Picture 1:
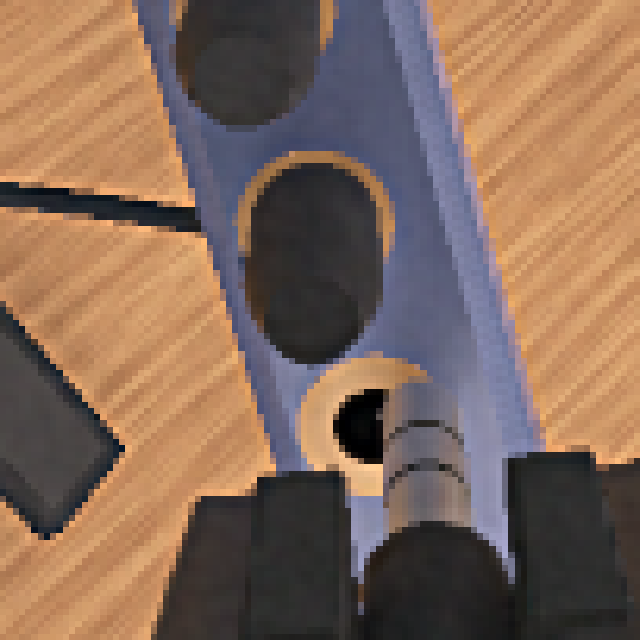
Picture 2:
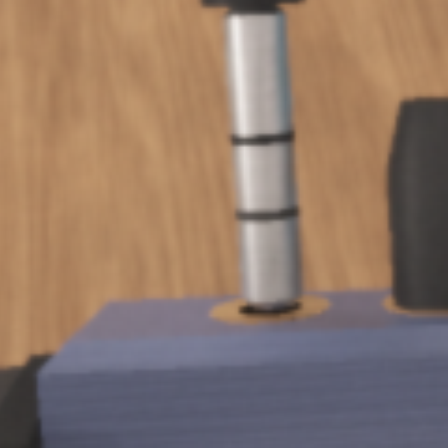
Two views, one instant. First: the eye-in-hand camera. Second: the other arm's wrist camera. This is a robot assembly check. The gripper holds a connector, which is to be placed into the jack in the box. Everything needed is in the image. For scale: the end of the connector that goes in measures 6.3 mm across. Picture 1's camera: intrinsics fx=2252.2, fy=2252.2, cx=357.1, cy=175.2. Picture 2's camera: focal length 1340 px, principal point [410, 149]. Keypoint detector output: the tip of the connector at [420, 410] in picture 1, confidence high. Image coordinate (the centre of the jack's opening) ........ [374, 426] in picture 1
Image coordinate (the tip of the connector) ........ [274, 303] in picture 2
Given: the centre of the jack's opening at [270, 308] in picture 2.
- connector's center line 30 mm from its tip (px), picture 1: [434, 589]
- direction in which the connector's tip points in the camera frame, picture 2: [0.05, 0.99, 0.13]
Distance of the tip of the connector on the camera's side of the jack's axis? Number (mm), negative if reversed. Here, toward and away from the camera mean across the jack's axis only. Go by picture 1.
1.8
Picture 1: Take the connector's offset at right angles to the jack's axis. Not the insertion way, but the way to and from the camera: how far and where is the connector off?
1.8 mm too close to the camera
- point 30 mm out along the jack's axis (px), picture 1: [379, 606]
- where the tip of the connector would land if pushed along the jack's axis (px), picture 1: [419, 403]
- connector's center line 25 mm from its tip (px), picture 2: [257, 55]
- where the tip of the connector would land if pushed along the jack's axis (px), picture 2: [275, 317]
